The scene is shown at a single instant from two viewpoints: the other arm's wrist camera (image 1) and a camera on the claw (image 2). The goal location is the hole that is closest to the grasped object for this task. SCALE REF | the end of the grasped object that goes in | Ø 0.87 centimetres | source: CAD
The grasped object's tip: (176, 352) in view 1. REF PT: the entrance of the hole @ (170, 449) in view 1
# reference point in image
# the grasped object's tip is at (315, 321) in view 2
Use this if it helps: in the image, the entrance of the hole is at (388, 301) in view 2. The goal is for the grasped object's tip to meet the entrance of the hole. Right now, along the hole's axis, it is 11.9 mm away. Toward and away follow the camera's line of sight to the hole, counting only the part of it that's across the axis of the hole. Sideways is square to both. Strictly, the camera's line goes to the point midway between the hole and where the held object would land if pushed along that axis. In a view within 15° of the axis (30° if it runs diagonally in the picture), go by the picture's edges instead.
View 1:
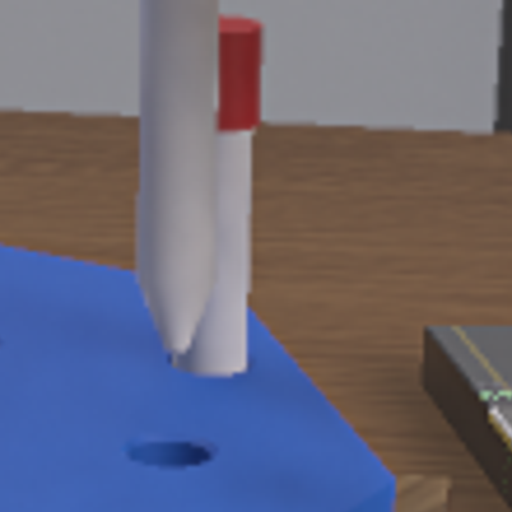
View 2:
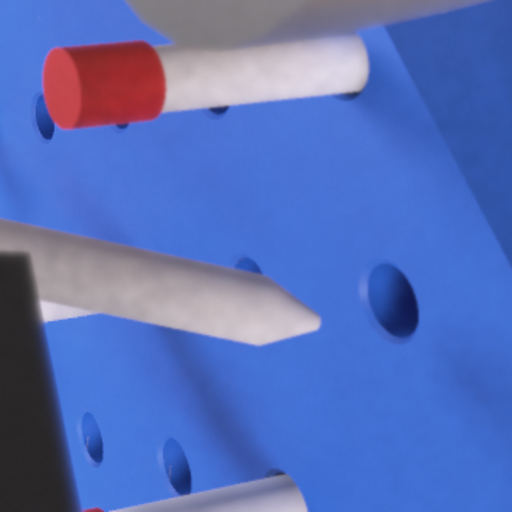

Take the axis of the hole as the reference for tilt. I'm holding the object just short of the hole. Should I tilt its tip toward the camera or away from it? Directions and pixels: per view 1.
Away from the camera.
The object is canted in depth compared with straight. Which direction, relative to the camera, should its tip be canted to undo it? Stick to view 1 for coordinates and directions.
Away from the camera
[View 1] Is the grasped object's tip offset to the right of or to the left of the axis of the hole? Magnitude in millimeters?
0.4 mm right
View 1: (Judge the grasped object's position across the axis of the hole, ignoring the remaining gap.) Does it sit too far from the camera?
No.
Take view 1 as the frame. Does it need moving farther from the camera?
Yes.
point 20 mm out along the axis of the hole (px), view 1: (173, 280)
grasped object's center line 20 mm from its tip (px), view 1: (177, 171)
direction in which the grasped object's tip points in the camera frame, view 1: [-0.01, 1.00, 0.01]
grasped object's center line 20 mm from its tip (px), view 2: (172, 291)
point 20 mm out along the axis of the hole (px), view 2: (257, 323)
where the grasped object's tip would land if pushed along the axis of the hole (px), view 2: (392, 308)
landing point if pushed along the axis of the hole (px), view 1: (173, 452)
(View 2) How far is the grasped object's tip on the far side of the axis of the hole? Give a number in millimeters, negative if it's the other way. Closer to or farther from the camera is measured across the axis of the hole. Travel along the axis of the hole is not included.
-0.4
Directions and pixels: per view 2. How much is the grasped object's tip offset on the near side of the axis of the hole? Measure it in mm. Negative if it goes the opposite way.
0.4
